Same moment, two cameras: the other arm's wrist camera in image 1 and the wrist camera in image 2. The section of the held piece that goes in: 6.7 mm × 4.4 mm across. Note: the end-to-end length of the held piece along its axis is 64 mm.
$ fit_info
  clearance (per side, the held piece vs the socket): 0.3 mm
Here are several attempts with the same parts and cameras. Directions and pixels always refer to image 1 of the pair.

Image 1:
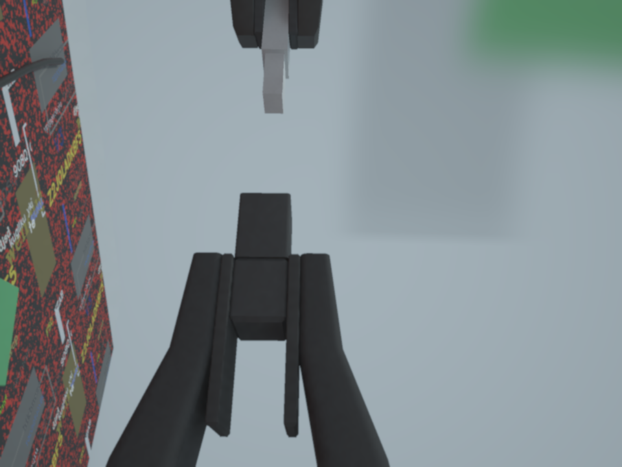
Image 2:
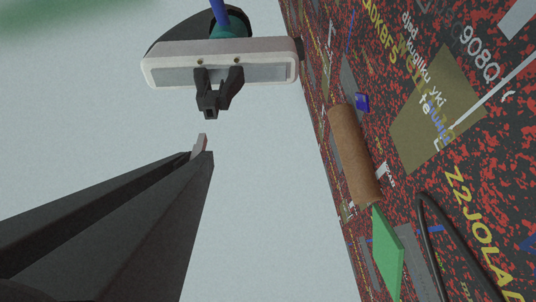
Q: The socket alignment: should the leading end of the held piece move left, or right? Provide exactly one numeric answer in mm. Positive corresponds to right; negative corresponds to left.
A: 0
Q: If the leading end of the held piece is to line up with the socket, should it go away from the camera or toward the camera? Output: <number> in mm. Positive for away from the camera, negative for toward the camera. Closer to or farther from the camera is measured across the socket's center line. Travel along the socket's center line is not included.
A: 0
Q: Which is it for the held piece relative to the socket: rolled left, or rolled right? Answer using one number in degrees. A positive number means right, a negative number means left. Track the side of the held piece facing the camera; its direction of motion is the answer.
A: 0
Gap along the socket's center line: 28 mm

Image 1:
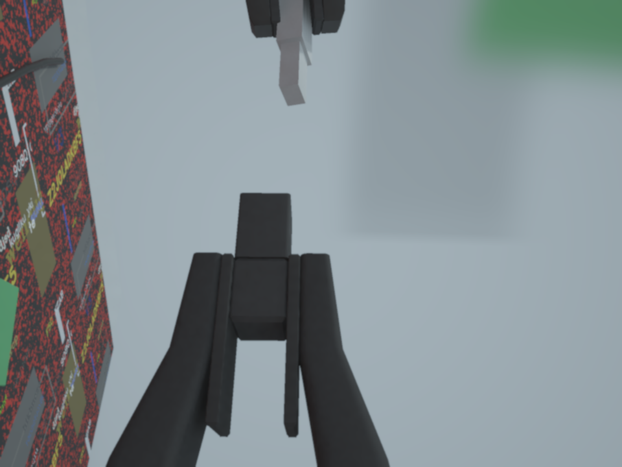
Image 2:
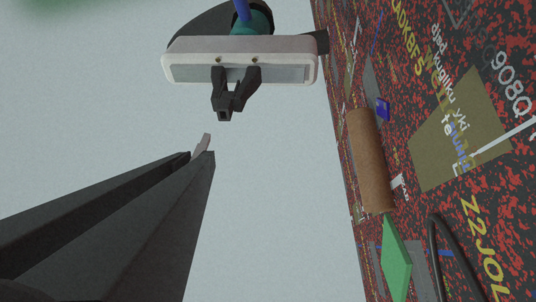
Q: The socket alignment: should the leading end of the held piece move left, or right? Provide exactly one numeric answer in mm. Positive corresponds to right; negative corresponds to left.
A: -4
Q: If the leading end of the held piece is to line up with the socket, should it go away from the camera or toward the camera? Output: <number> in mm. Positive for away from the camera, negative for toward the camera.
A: +3
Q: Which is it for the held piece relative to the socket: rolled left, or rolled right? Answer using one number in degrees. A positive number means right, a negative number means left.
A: -14
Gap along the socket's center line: 28 mm

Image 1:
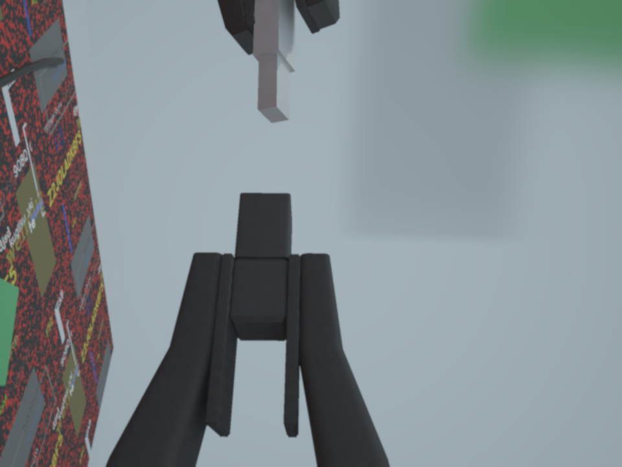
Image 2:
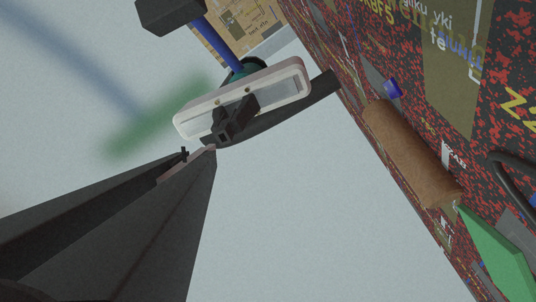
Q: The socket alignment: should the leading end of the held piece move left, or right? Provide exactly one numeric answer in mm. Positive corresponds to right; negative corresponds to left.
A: 0
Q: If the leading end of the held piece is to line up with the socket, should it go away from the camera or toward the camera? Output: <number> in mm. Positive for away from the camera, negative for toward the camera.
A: +3
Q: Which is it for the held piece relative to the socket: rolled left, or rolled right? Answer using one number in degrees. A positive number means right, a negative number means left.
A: -22
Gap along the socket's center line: 21 mm

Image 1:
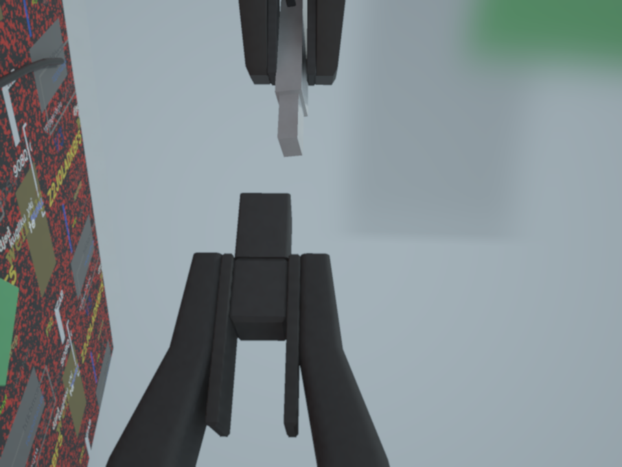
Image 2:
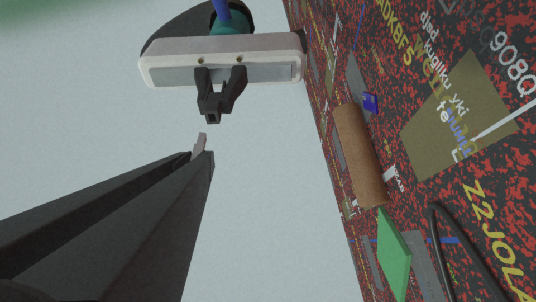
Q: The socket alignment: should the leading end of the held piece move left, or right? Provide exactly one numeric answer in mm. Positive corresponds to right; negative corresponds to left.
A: -4
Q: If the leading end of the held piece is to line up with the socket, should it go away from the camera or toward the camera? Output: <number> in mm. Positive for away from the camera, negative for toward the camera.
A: -2
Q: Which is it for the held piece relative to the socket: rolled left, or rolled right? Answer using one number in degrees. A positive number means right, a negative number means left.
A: -9
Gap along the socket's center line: 17 mm

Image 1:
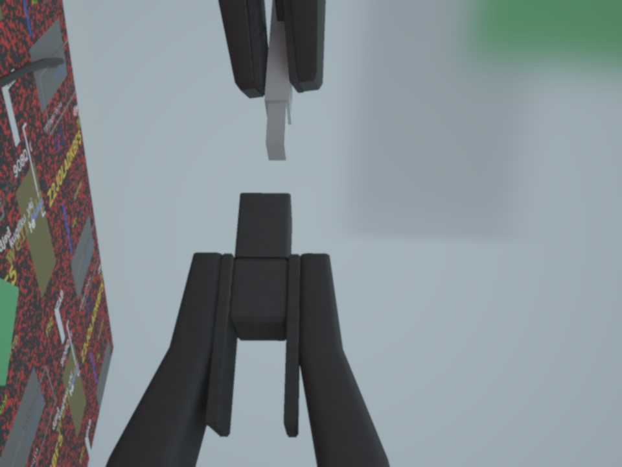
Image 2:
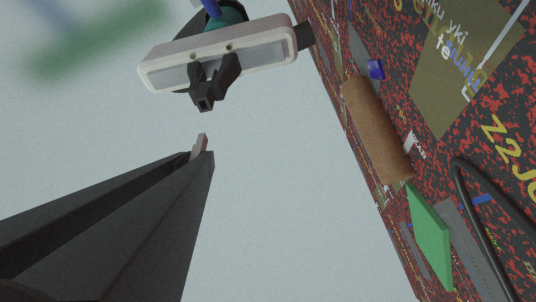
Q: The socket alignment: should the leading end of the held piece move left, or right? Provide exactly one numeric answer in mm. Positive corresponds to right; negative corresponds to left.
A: -1
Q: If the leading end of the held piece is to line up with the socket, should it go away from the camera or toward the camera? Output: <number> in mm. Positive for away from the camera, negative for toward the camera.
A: -11
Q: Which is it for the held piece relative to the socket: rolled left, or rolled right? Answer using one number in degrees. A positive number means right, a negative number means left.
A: -2
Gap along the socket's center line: 23 mm
